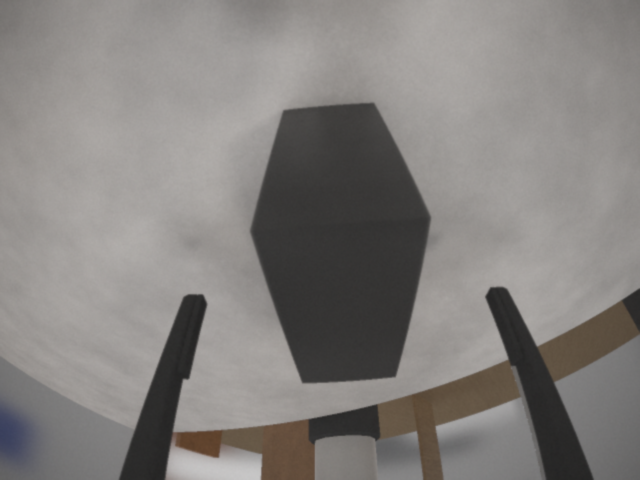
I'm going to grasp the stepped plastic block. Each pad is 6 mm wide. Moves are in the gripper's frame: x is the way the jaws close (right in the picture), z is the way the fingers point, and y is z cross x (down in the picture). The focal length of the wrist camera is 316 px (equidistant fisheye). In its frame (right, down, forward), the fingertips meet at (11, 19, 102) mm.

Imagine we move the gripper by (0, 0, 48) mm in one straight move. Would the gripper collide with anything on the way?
Yes

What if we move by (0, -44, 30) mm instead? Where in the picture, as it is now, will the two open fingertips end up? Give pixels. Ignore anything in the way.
(199, 140) and (490, 141)

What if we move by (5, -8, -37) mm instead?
(185, 391) and (546, 369)
